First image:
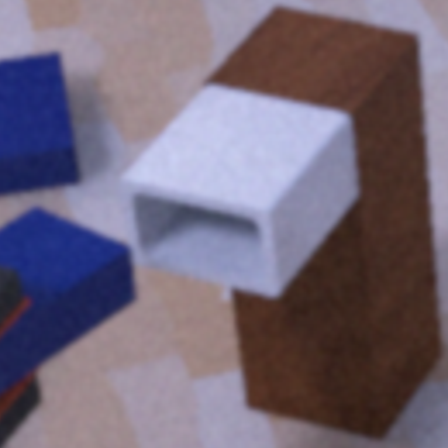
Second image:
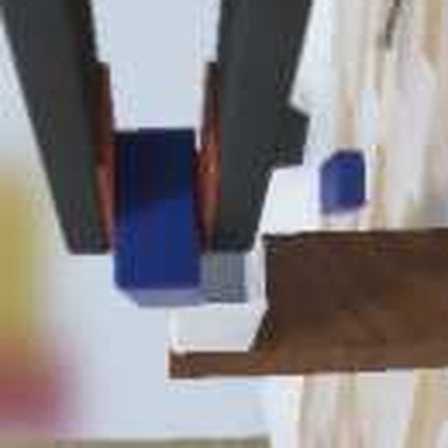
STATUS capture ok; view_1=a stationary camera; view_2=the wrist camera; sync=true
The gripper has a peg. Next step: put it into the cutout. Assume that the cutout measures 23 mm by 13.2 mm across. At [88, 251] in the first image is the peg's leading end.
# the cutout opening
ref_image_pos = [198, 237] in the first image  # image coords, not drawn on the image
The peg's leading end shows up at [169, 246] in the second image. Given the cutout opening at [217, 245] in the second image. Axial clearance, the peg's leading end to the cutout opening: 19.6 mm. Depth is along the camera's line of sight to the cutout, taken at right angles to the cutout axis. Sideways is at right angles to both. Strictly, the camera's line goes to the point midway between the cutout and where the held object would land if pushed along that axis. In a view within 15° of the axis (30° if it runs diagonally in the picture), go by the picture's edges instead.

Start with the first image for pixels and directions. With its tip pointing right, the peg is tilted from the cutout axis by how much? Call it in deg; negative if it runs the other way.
12
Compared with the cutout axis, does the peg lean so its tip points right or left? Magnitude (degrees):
Right, 12°
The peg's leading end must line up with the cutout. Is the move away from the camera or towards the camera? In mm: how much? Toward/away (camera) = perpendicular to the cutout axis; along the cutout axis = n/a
Away, 2.7 mm
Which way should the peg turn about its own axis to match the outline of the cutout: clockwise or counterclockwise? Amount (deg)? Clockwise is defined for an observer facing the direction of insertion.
0°
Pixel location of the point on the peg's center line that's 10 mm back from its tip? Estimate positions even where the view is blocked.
[41, 281]
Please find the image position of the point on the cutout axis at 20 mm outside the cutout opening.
[136, 309]
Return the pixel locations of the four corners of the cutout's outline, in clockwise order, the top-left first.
[130, 190], [258, 219], [266, 284], [140, 255]
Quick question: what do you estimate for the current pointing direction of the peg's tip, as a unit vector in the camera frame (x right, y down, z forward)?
[0.52, -0.45, 0.73]
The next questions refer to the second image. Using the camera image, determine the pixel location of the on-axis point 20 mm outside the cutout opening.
[223, 202]
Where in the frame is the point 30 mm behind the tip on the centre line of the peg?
[158, 215]
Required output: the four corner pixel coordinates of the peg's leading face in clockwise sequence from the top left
[141, 190], [195, 188], [198, 303], [142, 304]
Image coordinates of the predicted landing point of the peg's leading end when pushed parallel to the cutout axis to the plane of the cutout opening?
[169, 283]
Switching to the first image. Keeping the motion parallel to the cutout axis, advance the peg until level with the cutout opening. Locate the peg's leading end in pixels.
[150, 182]
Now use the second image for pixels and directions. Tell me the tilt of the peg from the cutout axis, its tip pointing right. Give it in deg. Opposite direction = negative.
2
